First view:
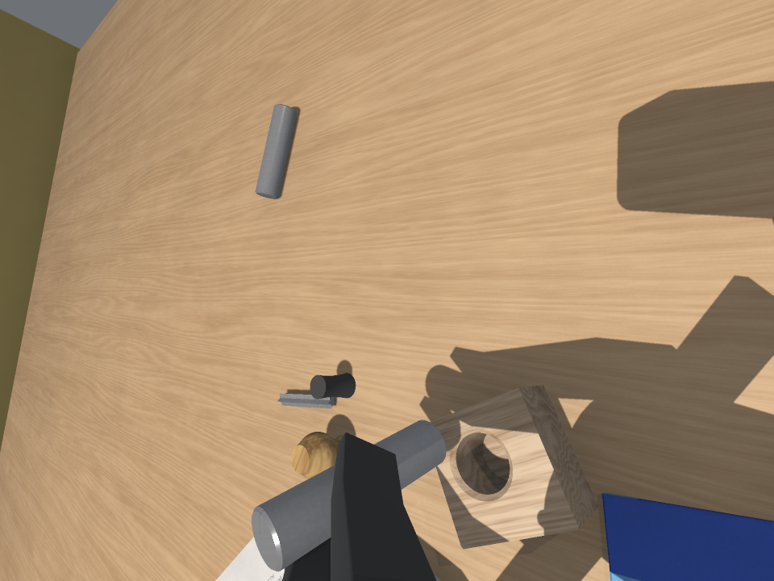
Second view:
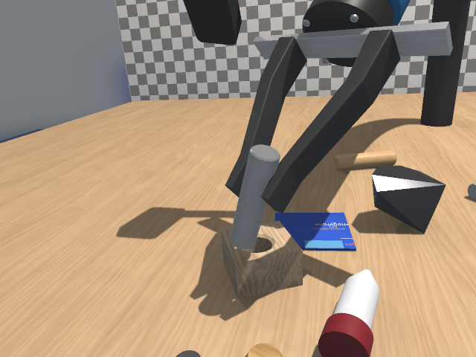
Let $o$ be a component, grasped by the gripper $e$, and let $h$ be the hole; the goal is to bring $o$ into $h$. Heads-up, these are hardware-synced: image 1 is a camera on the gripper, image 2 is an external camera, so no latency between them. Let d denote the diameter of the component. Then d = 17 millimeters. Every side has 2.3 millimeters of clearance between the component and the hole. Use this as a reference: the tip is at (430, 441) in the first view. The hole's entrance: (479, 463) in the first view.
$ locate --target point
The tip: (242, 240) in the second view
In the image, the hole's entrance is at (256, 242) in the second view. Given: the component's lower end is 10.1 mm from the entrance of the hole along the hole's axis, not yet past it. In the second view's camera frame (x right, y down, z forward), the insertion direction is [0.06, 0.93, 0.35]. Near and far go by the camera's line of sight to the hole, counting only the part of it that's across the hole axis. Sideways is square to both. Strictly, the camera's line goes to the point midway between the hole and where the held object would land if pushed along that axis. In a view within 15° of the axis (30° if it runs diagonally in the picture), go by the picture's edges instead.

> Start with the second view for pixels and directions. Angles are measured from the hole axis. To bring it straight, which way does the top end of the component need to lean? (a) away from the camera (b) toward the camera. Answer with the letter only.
a
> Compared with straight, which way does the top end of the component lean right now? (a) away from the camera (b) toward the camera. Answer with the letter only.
b
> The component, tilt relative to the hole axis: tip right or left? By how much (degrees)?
14° left
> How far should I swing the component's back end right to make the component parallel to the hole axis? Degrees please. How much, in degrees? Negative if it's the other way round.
-14
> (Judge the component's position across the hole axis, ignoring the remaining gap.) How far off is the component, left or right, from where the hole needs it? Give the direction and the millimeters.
9.6 mm left
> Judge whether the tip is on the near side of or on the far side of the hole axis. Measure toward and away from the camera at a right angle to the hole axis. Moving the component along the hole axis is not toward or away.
near side
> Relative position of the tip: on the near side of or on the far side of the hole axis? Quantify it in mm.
13.8 mm to the near side
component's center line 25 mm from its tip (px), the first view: (380, 470)
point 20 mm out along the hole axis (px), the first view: (452, 475)
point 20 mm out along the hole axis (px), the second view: (255, 216)
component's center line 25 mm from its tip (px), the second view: (250, 211)
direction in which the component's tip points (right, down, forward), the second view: [-0.18, 0.82, 0.54]
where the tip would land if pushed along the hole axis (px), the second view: (243, 254)
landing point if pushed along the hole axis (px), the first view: (443, 437)
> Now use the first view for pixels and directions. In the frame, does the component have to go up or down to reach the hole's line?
It has to go down in the frame.
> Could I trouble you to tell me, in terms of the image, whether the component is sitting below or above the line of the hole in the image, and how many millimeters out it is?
Above, 12.7 mm
